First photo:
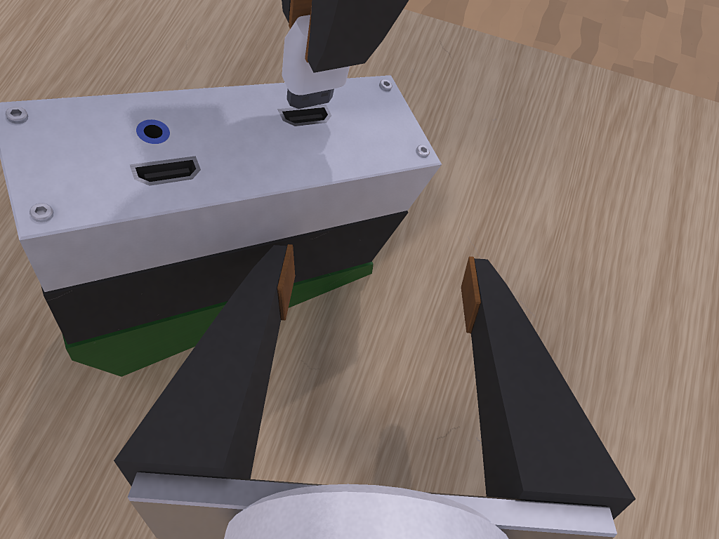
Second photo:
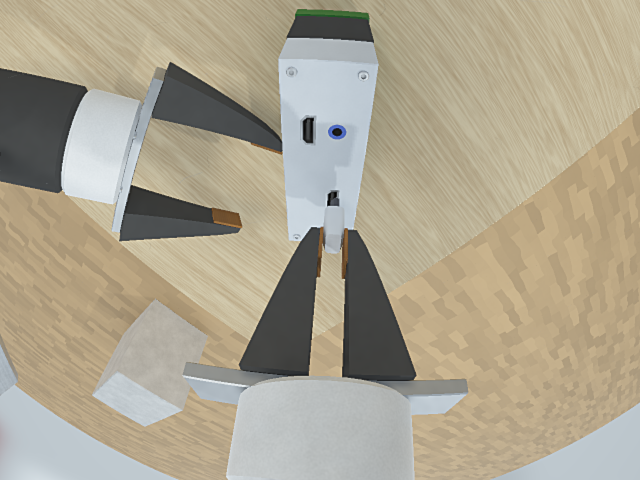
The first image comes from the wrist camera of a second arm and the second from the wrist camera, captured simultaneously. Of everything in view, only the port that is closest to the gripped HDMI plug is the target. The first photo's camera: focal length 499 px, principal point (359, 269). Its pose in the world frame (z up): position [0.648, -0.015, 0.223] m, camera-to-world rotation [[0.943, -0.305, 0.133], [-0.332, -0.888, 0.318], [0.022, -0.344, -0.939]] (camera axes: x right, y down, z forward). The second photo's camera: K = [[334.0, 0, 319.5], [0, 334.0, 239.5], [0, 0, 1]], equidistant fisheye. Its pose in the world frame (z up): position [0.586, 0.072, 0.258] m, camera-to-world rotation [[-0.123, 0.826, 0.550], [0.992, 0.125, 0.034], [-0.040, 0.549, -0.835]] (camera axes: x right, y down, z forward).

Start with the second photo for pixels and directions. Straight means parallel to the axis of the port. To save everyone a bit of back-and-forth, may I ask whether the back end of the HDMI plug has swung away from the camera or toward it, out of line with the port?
Toward

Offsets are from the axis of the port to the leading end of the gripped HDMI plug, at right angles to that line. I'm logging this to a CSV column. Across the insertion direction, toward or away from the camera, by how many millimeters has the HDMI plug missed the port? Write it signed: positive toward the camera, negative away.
-1.0

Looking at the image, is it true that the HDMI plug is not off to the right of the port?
No

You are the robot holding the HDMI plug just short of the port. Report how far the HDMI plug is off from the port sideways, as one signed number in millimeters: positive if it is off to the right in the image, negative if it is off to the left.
+1.6 mm

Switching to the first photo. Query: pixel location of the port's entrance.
(306, 115)

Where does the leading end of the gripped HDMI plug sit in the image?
(310, 100)

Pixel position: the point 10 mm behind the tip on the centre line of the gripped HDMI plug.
(314, 76)

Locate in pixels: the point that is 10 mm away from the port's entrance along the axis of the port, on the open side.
(314, 91)

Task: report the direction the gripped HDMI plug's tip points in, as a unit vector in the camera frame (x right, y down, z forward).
[-0.20, 0.40, 0.90]

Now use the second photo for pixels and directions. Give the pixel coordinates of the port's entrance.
(331, 200)

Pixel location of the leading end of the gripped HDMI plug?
(334, 208)

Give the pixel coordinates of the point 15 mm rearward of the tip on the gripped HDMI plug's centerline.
(333, 226)

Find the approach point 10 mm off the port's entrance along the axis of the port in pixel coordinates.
(331, 214)

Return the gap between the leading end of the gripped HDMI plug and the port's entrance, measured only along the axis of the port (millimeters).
4.5

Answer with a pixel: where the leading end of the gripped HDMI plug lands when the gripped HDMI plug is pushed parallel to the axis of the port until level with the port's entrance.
(334, 202)

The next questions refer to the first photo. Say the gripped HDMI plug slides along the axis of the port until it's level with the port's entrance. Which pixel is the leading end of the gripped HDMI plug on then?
(307, 111)
